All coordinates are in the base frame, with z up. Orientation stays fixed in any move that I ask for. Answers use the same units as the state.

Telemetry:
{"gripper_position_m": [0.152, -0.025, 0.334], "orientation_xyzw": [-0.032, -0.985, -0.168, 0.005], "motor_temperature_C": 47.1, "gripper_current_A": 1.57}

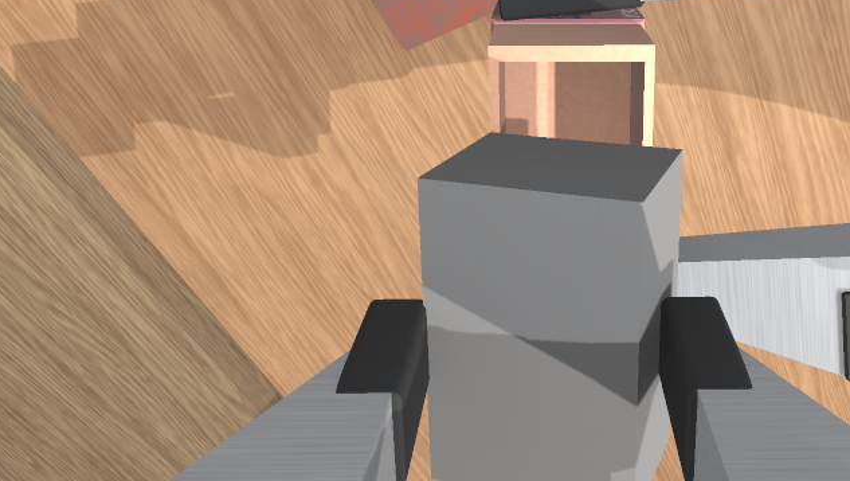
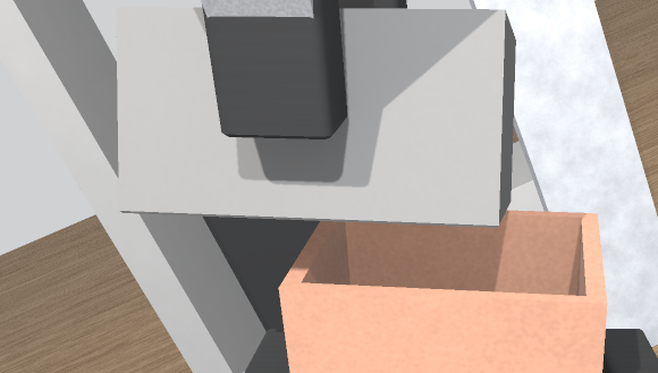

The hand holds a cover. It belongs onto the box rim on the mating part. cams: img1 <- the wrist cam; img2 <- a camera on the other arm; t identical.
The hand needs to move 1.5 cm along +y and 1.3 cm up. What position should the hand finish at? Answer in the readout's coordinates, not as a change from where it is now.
[0.152, -0.010, 0.347]
